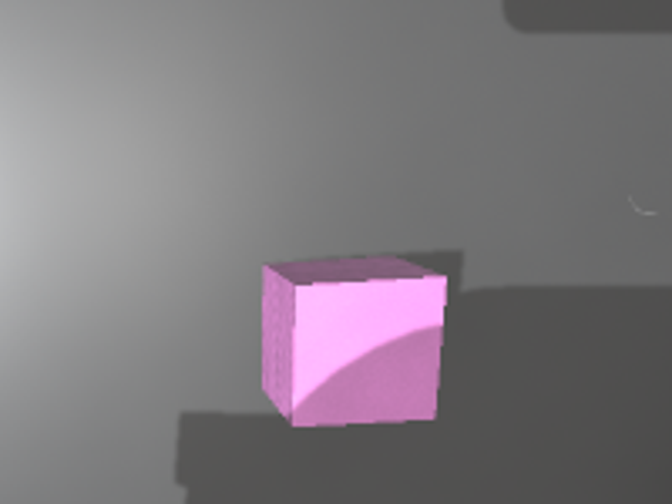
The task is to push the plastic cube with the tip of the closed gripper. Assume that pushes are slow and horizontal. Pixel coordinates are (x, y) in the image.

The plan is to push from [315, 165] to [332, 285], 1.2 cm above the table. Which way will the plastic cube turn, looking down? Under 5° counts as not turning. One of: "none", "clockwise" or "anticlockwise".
none
